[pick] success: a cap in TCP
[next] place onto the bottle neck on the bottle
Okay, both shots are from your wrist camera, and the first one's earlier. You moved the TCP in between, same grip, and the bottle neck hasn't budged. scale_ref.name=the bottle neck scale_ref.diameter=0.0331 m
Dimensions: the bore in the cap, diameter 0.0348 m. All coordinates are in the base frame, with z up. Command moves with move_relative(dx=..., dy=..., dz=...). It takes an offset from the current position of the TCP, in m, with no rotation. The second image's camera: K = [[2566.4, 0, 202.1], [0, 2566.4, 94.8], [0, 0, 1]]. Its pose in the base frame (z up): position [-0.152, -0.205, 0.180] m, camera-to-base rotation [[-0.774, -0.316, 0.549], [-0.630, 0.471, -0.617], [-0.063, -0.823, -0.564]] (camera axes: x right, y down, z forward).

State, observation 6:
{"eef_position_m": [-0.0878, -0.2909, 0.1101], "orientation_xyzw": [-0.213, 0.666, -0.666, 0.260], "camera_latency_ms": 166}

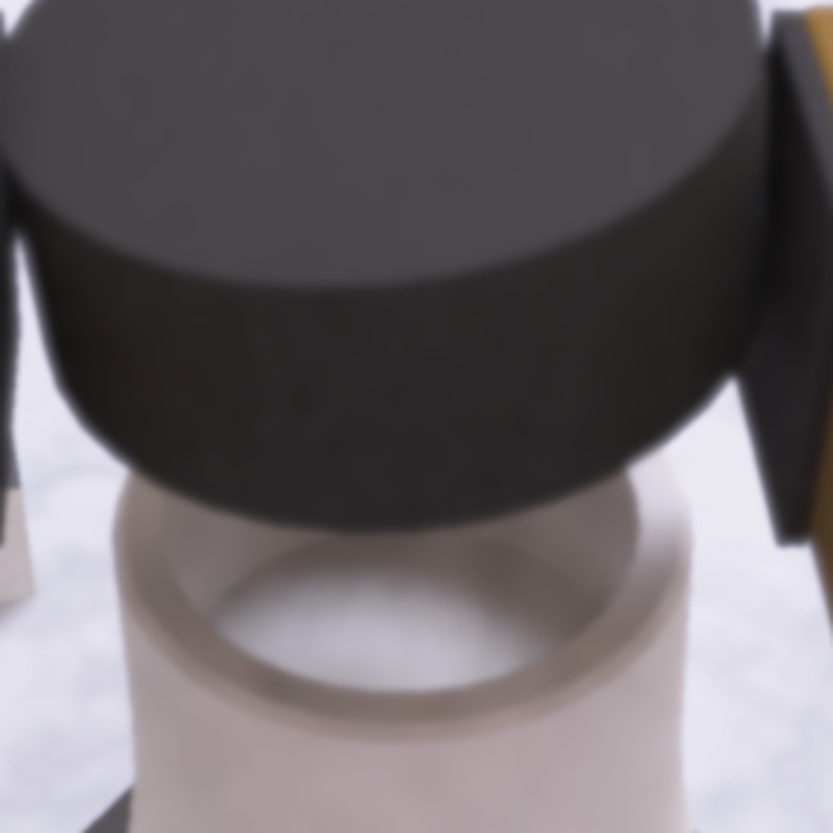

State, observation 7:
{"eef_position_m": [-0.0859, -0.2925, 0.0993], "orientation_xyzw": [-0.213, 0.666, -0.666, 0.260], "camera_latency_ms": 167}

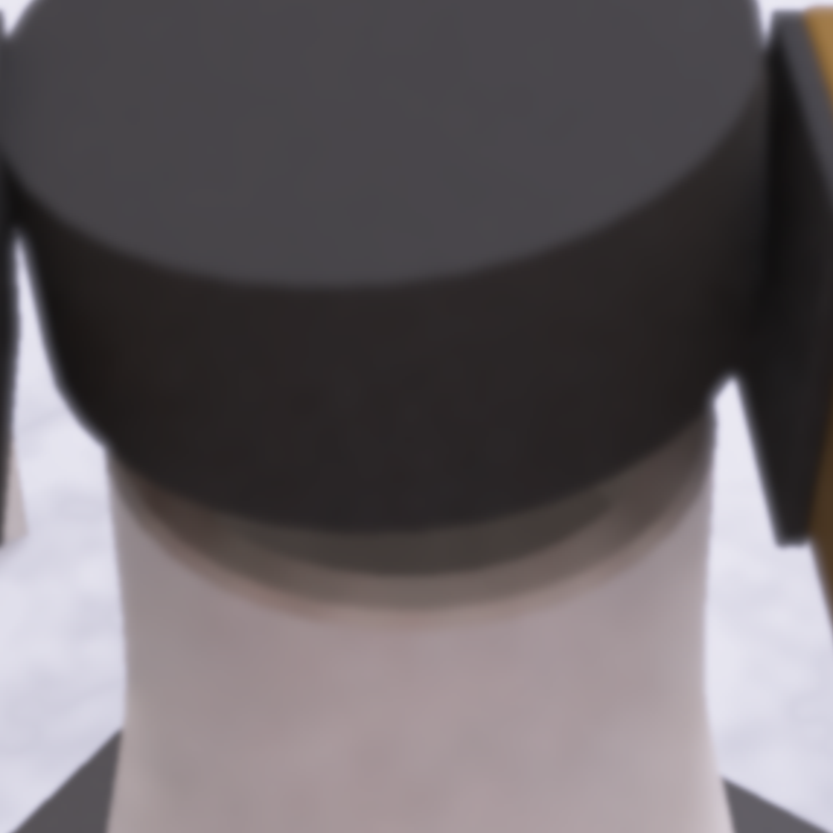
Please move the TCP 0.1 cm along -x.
move_relative(dx=-0.0010, dy=0.0000, dz=0.0000)

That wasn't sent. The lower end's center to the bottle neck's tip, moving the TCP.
move_relative(dx=-0.0012, dy=0.0012, dz=-0.0065)

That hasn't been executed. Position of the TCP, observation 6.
[-0.0878, -0.2909, 0.1101]
